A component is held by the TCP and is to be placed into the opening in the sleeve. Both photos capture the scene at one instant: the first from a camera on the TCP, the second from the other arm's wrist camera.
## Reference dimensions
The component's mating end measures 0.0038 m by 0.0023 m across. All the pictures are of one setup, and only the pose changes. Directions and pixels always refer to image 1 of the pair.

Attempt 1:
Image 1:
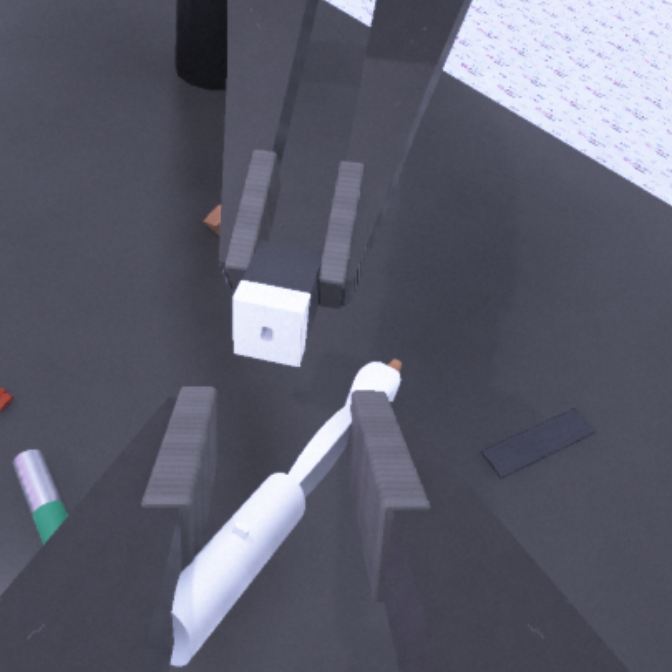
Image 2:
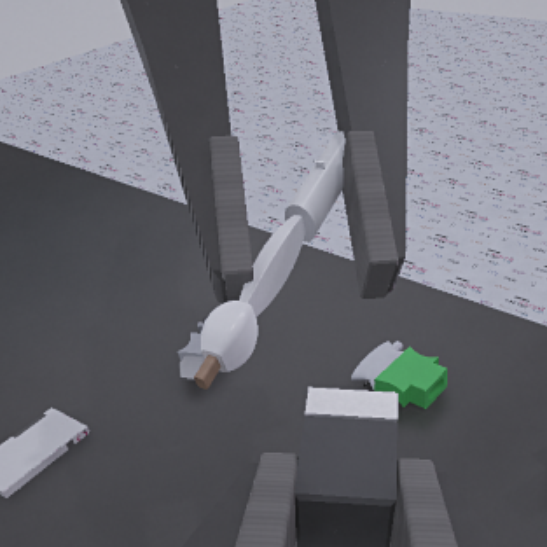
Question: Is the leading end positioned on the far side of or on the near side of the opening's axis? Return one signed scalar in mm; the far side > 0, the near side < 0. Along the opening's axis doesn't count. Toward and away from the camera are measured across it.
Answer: -5.3
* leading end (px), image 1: (395, 367)

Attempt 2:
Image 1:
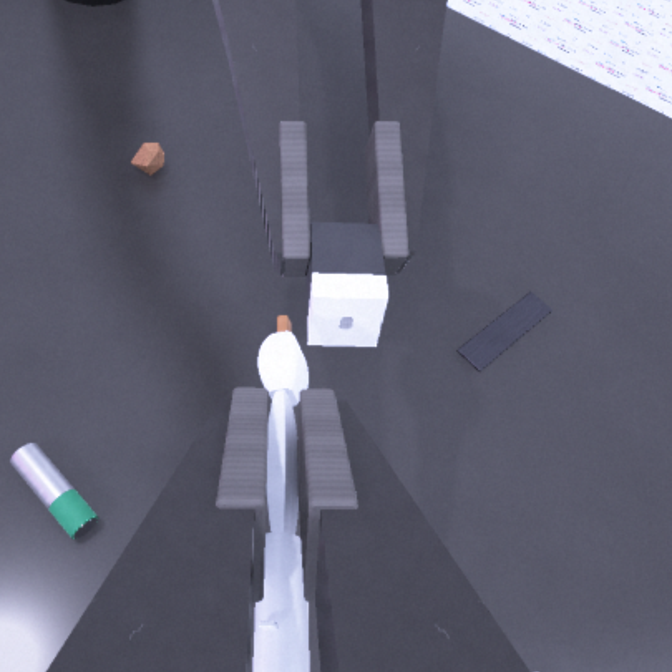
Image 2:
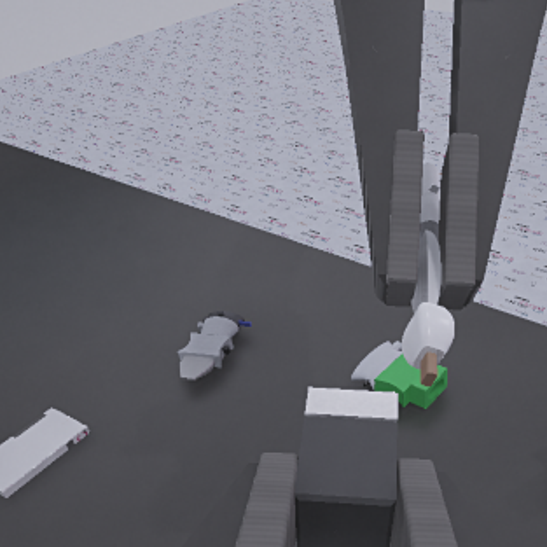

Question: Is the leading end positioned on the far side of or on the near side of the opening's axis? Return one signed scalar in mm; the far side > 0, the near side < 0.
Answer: -8.1
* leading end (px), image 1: (284, 320)

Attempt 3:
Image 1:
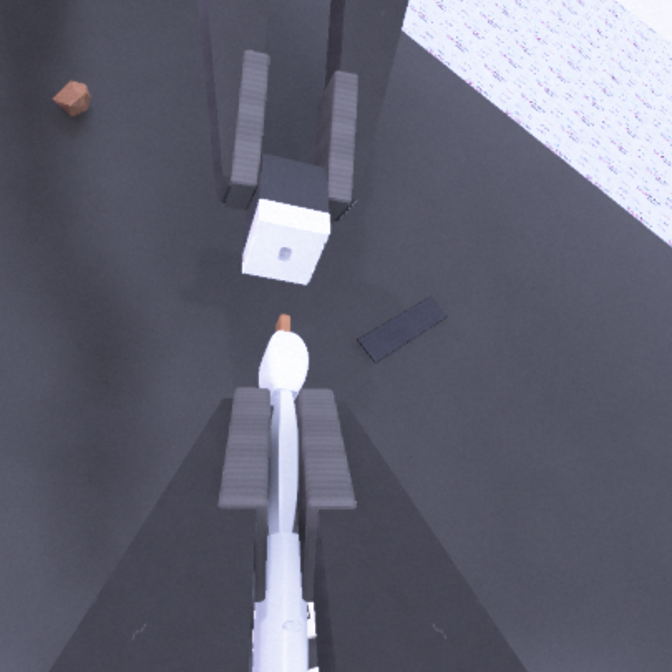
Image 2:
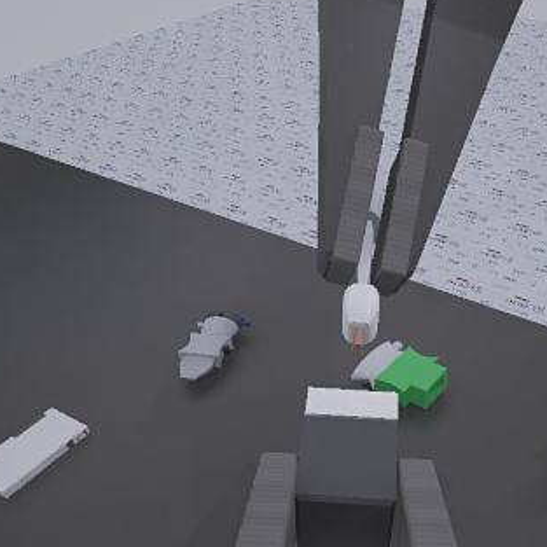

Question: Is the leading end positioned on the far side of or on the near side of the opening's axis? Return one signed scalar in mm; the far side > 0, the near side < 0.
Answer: 0.0
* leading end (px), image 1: (283, 320)
